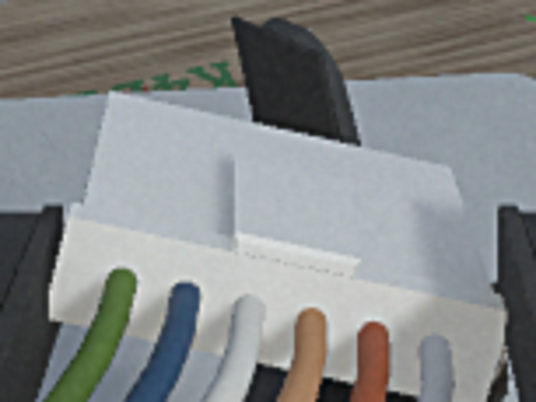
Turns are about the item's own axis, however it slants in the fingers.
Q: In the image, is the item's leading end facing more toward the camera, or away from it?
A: Away
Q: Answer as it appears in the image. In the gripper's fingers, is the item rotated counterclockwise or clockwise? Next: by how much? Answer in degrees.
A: 14.7° clockwise
